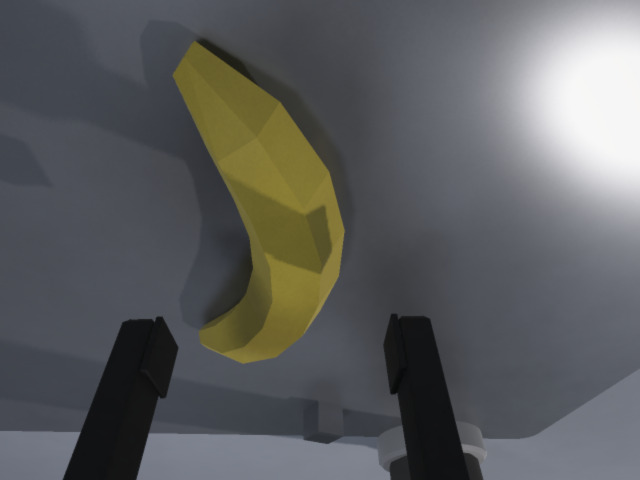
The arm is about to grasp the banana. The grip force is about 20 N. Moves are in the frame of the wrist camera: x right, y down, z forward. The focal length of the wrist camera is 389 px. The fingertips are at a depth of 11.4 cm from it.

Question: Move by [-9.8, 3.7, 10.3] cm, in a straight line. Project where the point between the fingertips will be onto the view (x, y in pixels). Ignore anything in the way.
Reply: [122, 353]

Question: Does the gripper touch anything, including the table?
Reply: Yes
